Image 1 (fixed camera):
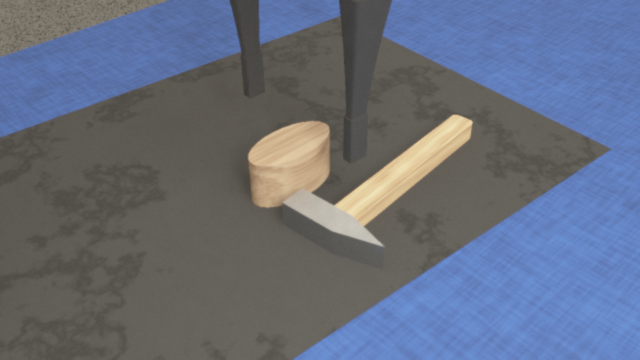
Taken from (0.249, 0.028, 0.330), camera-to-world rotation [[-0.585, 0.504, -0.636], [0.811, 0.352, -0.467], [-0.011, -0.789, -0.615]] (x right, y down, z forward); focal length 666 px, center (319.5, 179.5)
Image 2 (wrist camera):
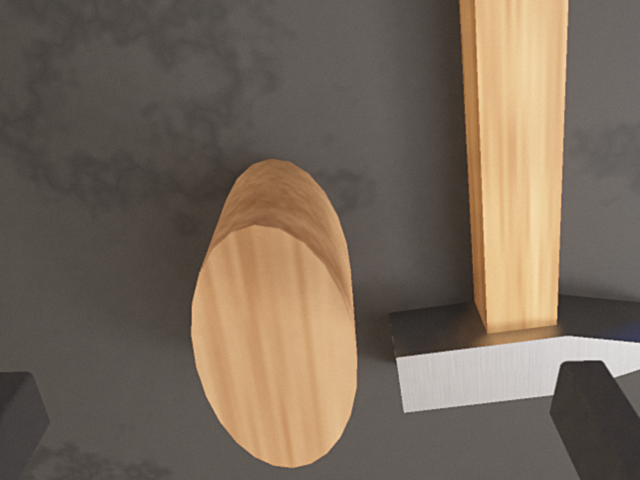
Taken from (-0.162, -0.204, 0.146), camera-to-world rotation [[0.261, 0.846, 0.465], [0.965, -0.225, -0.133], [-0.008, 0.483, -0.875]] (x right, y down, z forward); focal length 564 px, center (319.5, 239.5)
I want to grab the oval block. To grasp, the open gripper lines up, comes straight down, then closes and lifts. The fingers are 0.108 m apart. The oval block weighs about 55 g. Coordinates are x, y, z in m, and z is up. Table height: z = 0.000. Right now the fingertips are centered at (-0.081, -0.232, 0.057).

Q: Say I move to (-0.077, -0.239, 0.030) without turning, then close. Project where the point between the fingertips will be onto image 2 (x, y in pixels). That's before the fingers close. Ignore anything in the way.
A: (280, 335)

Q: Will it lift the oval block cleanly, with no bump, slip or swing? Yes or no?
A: Yes

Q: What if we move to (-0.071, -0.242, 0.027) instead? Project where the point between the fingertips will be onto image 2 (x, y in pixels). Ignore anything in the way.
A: (274, 347)

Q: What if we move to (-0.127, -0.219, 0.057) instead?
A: (291, 186)

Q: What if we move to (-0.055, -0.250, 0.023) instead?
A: (266, 383)
